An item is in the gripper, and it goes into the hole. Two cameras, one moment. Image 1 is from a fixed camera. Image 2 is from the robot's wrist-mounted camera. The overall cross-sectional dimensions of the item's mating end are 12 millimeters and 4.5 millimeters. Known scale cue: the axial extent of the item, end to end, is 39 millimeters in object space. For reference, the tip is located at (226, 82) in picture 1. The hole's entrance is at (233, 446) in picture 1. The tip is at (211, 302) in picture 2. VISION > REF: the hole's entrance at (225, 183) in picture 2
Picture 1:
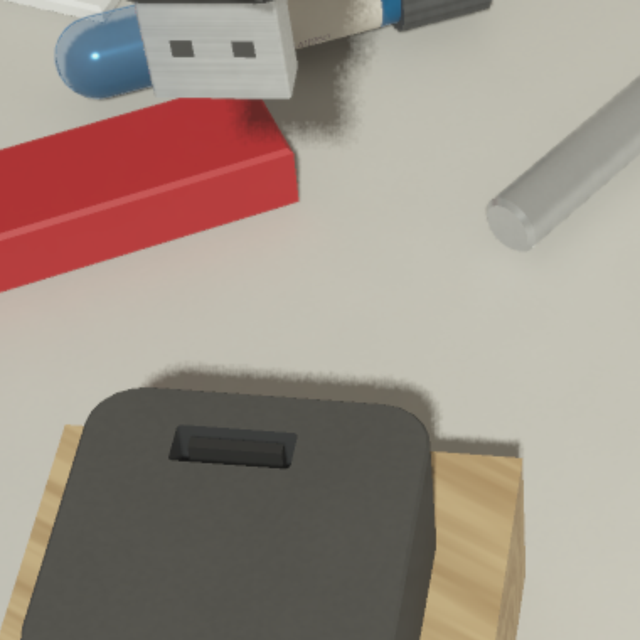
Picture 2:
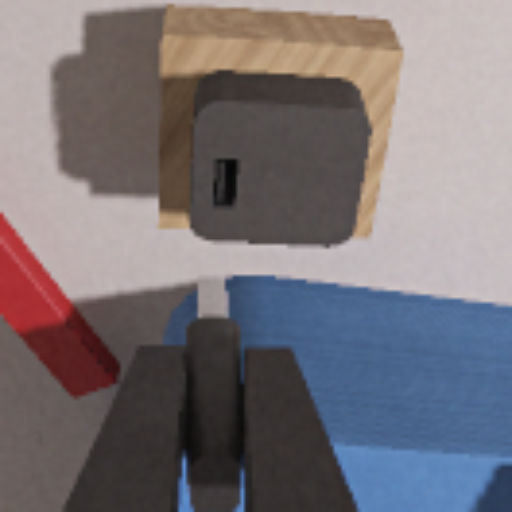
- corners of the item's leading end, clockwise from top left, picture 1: (162, 64), (298, 66), (291, 100), (154, 99)
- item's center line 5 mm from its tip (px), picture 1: (217, 37)
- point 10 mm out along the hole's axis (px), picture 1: (222, 377)
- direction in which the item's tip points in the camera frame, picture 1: [0.05, 0.62, 0.78]
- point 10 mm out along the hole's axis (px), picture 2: (225, 209)
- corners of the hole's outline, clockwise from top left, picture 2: (215, 158), (238, 159), (234, 208), (212, 207)
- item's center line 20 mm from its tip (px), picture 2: (213, 389)
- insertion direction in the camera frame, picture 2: [0.01, -0.62, 0.78]
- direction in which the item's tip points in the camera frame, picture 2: [-0.02, -0.65, 0.76]
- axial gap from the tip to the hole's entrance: 44.7 mm
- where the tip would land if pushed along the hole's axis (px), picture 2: (214, 168)
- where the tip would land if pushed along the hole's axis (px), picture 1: (274, 430)
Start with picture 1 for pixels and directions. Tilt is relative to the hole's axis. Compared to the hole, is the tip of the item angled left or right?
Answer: Right.
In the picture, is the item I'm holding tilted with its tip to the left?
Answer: No
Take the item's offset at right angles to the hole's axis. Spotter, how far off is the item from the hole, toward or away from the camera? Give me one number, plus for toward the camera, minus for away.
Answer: -1.4 mm
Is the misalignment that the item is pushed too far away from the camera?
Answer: Yes
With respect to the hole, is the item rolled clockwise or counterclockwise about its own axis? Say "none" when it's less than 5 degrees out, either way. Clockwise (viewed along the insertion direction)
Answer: none
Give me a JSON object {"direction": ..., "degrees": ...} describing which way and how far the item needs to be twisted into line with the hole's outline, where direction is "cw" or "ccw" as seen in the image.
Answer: {"direction": "cw", "degrees": 2}
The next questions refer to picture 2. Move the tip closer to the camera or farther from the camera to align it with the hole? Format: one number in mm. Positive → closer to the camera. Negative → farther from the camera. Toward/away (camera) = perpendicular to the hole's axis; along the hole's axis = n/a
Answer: -3.9
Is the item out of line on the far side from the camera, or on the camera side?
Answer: On the camera side, 3.9 mm.
